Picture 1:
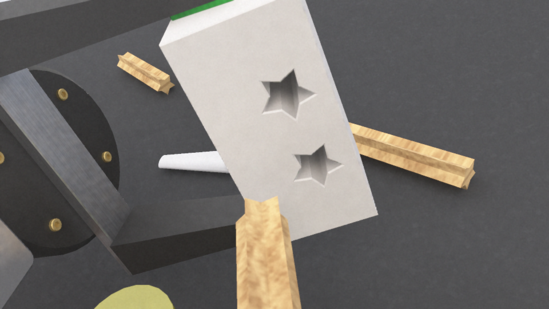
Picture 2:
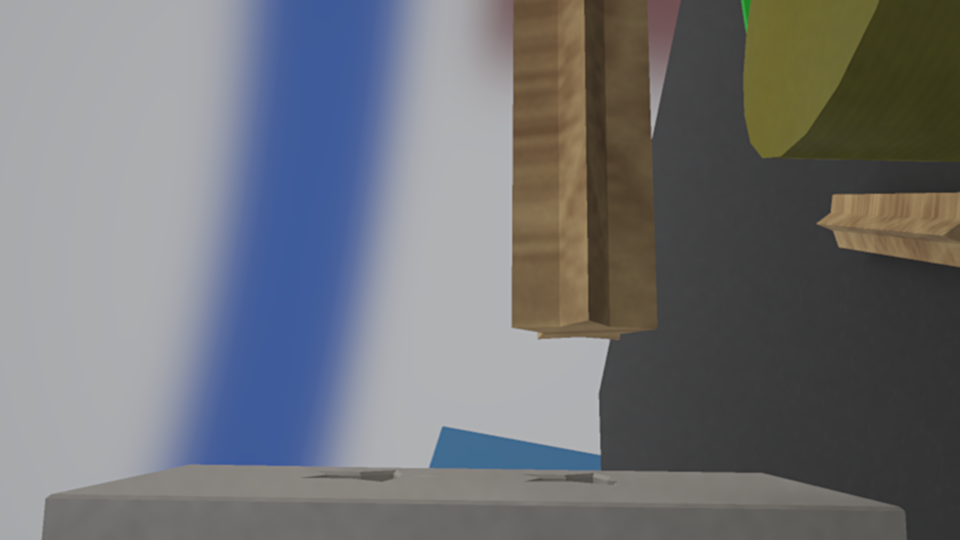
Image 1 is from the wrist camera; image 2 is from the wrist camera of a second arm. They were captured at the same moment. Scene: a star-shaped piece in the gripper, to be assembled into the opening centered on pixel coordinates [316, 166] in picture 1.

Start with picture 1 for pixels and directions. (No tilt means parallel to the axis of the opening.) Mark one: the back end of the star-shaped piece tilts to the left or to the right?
right

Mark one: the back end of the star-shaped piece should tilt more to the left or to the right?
left

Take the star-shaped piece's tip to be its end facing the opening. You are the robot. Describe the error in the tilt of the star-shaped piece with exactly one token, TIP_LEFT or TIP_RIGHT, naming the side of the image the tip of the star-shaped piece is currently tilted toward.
TIP_LEFT

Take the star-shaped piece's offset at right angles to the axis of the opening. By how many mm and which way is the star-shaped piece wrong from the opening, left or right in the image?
16.8 mm left

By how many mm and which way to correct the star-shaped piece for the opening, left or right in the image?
16.8 mm right

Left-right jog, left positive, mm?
-16.8 mm

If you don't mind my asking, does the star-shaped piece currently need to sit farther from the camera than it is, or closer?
closer

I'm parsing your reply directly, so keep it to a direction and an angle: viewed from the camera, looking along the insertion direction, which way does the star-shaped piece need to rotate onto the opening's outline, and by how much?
counterclockwise 21°
